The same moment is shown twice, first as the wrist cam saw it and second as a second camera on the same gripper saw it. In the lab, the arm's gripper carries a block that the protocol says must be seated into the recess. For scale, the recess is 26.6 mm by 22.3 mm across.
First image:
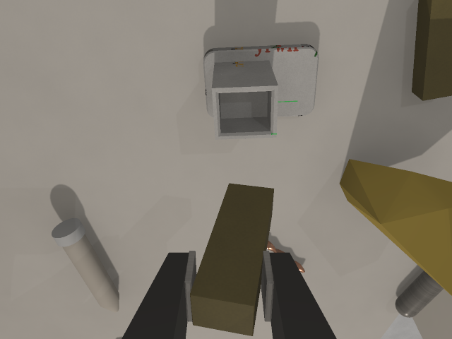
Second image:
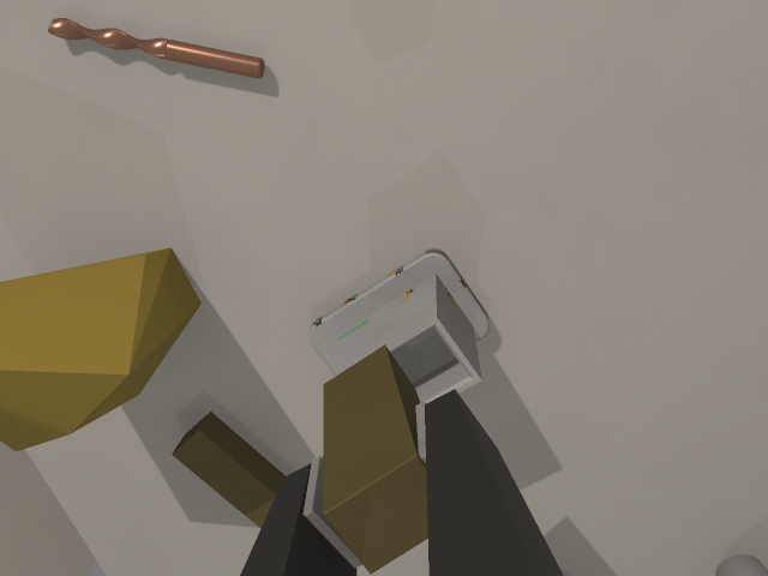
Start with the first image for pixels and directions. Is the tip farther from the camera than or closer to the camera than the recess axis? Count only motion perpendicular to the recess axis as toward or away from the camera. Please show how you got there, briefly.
The first image: tip at [250, 199], recess at [245, 113]
The second image: tip at [369, 386], recess at [419, 372]
Let g be the gap along the axis, d the offset away from the first image's camera, and s the offset to the right in the first image
s ≈ -1.4 mm
In the first image it looks 38.0 mm out along the axis: 0.4 g + 0.92 d + 0.01 s = 38.0
In the second image it looks 4.2 mm out along the axis: 0.48 g - 0.68 d + 0.56 s = 4.2
Solving: g = 42.6 mm, d = 22.8 mm
So: farther
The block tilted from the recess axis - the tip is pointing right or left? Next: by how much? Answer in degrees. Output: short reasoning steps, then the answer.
Tip at [250, 199]
50 mm back along its center line: [228, 290]
If it were straight, that would be at [259, 291]
The difference has a component of 30.8 px left
At about 3.02 px/mm, that's 30.8 / 3.02 = 10.2 mm
Its rear end leans asin(10.2 / 50) = 12° that way, so its tip points right
So: right, 12 deg
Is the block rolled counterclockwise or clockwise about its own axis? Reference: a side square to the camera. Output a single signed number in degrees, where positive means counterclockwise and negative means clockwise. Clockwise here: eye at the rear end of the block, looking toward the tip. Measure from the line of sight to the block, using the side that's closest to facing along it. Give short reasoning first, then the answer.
Across its tip, its midline runs from [229, 196] to [273, 202]
Square to the camera, that would run from [229, 194] to [272, 205]
So it's rolled about 9° counterclockwise
So: +9
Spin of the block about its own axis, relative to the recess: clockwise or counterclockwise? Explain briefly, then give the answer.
Across its tip, its midline runs from [229, 196] to [273, 202]
Matched to the recess, that would run from [229, 197] to [273, 201]
So it's rolled about 2° clockwise
So: clockwise
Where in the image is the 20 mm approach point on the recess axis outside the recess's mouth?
[247, 130]
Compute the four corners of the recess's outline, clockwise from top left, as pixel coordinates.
[218, 94], [271, 91], [270, 132], [220, 134]
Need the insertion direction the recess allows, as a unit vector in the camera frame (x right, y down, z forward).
[0.00, -0.53, 0.85]
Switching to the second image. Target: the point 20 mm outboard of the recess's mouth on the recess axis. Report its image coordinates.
[418, 402]
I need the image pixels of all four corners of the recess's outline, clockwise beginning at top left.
[370, 367], [434, 329], [469, 378], [406, 413]
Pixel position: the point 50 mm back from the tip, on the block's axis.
[388, 485]
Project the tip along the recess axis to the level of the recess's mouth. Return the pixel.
[381, 322]
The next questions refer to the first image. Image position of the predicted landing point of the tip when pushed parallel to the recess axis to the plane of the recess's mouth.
[246, 152]
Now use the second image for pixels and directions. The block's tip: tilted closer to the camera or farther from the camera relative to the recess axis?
farther
